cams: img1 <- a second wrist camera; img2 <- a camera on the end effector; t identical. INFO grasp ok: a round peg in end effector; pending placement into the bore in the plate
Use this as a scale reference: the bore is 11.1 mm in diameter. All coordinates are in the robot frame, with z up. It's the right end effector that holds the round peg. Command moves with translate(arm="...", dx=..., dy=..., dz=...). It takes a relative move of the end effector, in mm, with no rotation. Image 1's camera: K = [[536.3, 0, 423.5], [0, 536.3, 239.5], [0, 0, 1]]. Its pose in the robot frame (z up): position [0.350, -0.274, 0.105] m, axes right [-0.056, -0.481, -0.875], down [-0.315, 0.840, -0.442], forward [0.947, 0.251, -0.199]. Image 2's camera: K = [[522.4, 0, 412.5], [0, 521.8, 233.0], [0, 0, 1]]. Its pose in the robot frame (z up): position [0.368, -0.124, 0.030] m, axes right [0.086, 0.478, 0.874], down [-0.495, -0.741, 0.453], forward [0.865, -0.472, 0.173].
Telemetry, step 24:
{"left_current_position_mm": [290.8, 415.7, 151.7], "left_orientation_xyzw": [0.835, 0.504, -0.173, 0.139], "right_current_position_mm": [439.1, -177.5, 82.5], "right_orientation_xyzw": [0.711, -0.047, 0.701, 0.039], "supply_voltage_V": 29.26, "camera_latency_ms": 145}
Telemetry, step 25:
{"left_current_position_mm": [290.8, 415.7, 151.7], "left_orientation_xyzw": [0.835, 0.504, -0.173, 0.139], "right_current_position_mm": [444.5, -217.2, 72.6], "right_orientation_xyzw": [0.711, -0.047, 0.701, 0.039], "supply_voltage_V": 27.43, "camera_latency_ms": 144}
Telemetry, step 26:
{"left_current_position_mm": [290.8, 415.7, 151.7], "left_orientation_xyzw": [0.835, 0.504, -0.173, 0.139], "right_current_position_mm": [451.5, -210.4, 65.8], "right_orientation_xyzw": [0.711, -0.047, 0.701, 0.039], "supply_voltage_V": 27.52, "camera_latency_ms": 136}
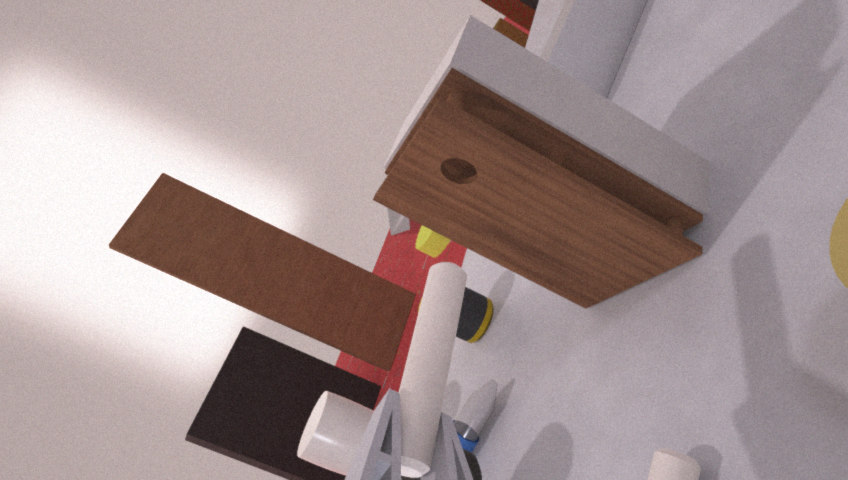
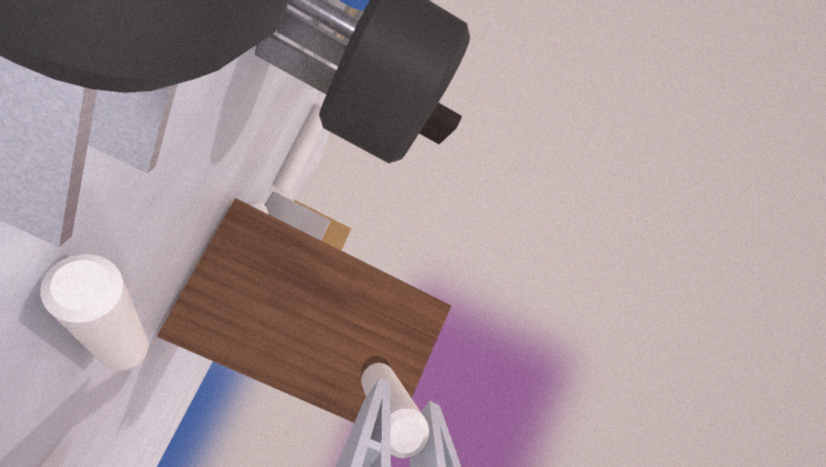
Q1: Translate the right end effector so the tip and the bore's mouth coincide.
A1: translate(arm="right", dx=24.4, dy=-21.1, dz=5.9)
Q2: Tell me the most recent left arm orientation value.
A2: [0.835, 0.504, -0.173, 0.139]
